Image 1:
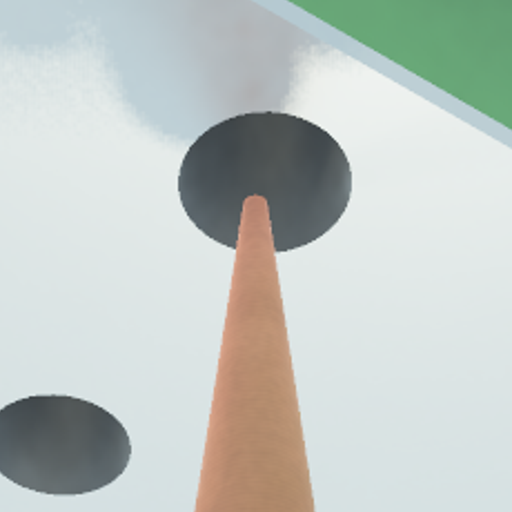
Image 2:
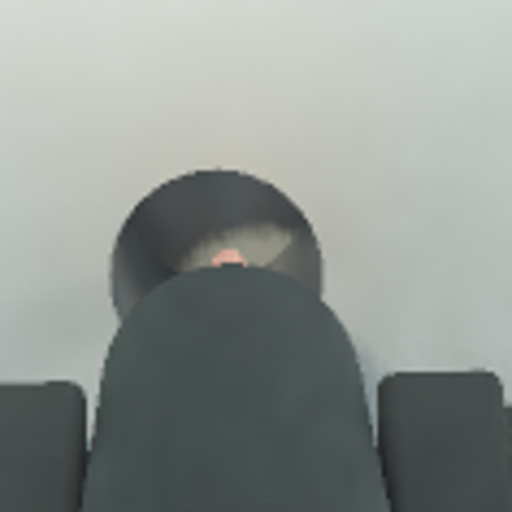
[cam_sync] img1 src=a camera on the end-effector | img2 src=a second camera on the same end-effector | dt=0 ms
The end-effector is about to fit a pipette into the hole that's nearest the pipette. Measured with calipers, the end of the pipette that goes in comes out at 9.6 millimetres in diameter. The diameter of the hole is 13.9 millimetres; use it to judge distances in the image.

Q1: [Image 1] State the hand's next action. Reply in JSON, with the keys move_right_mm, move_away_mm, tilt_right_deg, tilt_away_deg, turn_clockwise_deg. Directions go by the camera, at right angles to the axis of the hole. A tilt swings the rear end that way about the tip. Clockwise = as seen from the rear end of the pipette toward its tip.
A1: {"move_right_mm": 0.8, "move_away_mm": -1.0, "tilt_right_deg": 0, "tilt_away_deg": 0, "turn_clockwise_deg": 0}
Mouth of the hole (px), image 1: (265, 185)
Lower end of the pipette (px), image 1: (255, 204)
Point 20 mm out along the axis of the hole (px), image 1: (265, 368)
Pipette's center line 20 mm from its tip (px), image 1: (254, 387)
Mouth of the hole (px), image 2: (216, 276)
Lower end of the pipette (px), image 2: (228, 264)
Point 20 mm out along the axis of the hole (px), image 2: (216, 337)
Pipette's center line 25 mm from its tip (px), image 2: (230, 342)
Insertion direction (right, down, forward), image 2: [-0.01, -0.08, 1.00]
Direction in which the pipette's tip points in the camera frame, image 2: [-0.01, -0.08, 1.00]
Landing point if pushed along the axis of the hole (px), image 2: (228, 261)
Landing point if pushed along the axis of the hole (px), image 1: (255, 195)
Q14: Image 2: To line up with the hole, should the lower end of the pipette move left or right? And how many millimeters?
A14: 0.7 mm left
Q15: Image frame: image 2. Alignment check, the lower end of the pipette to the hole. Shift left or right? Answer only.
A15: Left
